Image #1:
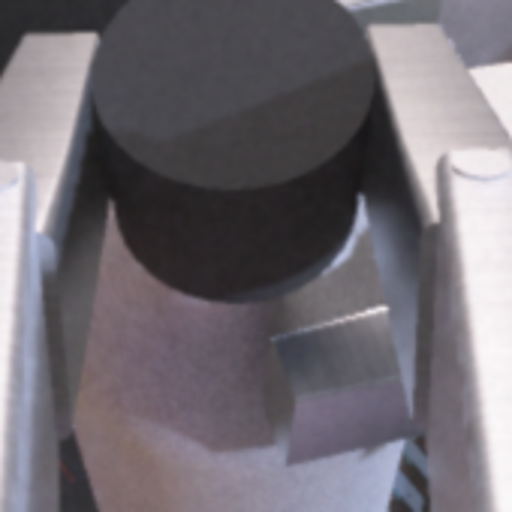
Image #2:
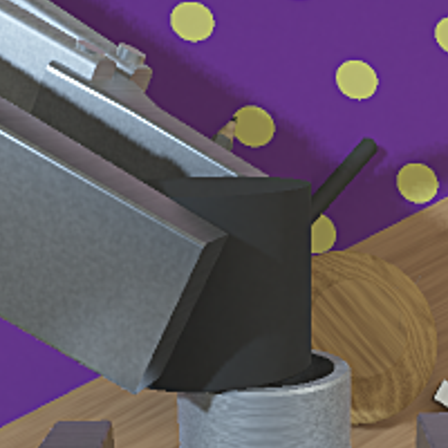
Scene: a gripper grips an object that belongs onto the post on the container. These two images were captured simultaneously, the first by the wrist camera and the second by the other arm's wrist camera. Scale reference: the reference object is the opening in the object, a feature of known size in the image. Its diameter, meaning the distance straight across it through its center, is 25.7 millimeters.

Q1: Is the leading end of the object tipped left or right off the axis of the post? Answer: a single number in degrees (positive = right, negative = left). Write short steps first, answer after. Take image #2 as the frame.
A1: Leading end at [209, 363]
20 mm back along its center line: [202, 215]
If it were straight, that would be at [202, 215]
The difference has a component of 0.0 px right
At about 7.62 px/mm, that's 0.0 / 7.62 = 0.0 mm
Its back end leans asin(0.0 / 20) = 0° that way
Final answer: 0

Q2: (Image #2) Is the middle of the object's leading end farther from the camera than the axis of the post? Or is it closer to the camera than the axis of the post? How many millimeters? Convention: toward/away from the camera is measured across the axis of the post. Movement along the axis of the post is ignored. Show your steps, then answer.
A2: Image #2: leading end at [209, 363], post at [263, 367]
Image #1: leading end at [236, 194], post at [234, 139]
Let g be the gap along the axis, d the offset away from image #2's camera, and s the offset to the right in image #2
s ≈ -7.4 mm
In image #2 it looks 0.7 mm out along the axis: 0.96 g + 0.27 d + 0.01 s = 0.7
In image #1 it looks 0.1 mm across the axis (right is positive): -0.95 d - 0.32 s = 0.1
Solving: g = 0.1 mm, d = 2.4 mm
Final answer: Farther, 2.4 mm
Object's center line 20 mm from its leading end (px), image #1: [233, 91]
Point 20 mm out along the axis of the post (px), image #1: [231, 33]
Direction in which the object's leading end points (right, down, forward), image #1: [0.02, 0.58, 0.81]
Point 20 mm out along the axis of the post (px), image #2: [259, 216]
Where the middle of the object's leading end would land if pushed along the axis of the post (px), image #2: [209, 364]
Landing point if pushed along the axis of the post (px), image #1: [236, 195]
